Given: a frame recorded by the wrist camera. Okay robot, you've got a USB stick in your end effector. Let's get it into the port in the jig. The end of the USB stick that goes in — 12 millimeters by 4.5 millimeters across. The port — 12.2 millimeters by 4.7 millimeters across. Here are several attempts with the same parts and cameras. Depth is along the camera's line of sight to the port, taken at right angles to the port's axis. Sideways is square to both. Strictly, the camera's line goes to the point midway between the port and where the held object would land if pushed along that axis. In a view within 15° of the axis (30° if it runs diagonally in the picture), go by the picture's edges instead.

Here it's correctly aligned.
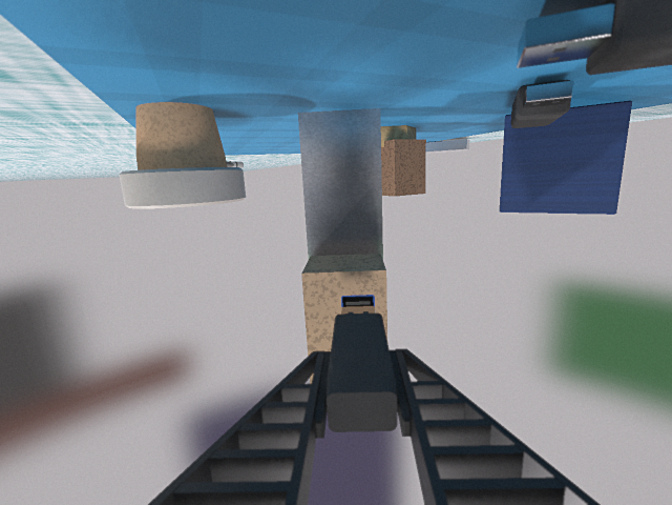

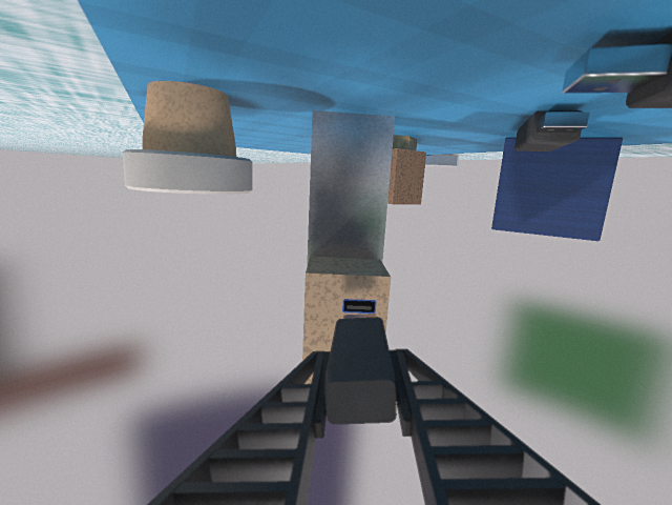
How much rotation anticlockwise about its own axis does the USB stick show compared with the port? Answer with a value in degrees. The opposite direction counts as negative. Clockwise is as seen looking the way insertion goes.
7.2

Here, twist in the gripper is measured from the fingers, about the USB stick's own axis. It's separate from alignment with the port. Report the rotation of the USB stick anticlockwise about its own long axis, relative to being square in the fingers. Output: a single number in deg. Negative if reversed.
1.4

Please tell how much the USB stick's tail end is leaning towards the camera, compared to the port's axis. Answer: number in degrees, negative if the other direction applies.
6.0

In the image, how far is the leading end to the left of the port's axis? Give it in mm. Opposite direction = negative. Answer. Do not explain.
1
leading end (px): (359, 319)
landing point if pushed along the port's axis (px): (358, 310)
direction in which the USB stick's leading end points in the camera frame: [0.04, -0.13, 0.99]
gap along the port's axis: 9 mm

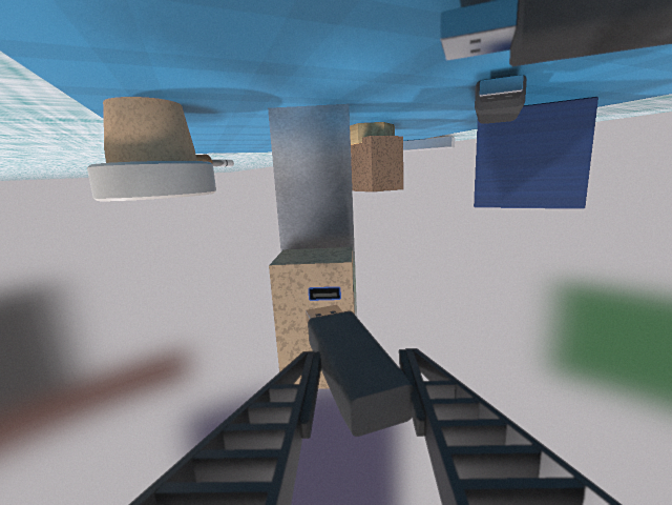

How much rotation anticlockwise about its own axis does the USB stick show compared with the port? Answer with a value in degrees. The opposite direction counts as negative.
0.0

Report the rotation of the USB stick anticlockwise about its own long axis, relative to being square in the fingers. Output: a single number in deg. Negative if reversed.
-0.4

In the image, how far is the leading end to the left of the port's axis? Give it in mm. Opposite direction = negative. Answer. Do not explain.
-1
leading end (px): (321, 312)
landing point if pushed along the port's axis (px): (325, 298)
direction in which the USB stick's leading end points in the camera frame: [-0.32, -0.23, 0.92]
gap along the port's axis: 14 mm

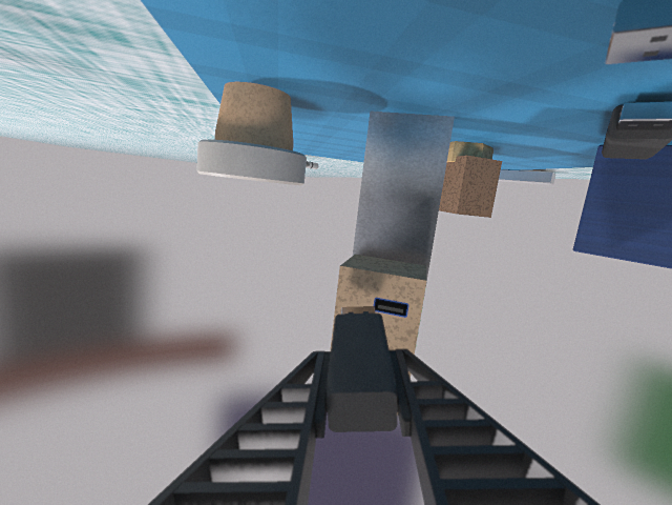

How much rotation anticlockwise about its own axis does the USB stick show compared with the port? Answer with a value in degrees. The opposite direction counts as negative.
8.8

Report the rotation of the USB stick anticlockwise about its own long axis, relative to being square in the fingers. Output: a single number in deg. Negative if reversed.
0.0

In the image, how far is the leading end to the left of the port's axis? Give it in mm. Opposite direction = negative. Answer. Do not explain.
10
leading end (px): (358, 312)
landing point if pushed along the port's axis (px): (362, 306)
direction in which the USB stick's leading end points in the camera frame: [0.03, -0.23, 0.97]
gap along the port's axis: 7 mm

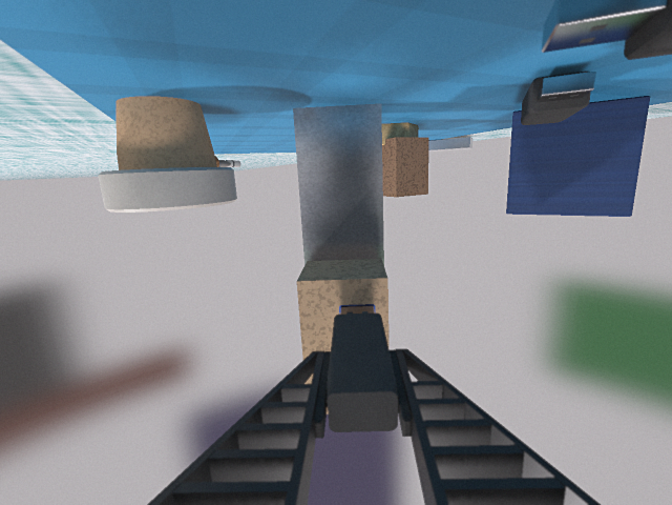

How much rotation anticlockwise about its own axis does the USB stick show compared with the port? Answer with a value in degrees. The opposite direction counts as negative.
0.0

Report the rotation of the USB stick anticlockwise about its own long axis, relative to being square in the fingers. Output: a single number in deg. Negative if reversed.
0.0

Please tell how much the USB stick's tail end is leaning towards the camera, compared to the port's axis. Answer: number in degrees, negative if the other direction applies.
0.2

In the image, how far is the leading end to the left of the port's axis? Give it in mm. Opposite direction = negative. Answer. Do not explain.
0
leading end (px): (357, 312)
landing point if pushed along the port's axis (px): (357, 311)
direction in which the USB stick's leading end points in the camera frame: [0.02, -0.23, 0.97]
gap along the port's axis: 0 mm

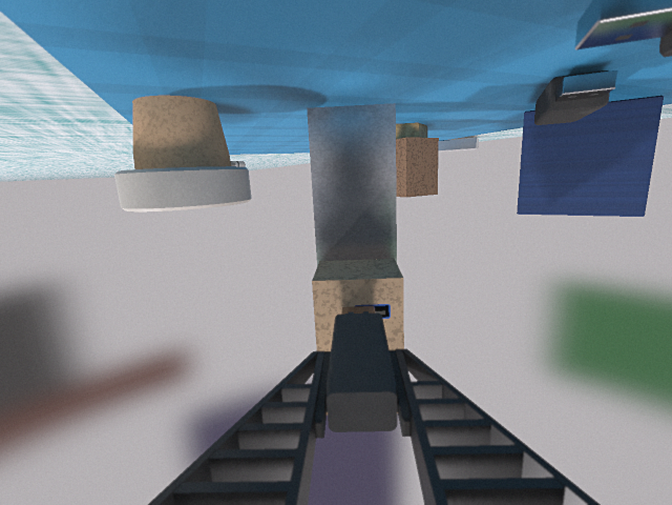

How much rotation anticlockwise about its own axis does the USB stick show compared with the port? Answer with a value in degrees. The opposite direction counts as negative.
0.0

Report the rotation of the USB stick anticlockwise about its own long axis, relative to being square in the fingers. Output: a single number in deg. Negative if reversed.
0.0

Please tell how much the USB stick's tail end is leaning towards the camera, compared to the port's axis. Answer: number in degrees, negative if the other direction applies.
0.0

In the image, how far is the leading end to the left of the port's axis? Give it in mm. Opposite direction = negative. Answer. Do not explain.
5
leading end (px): (358, 312)
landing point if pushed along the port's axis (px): (358, 311)
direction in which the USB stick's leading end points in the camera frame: [0.03, -0.23, 0.97]
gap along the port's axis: 0 mm
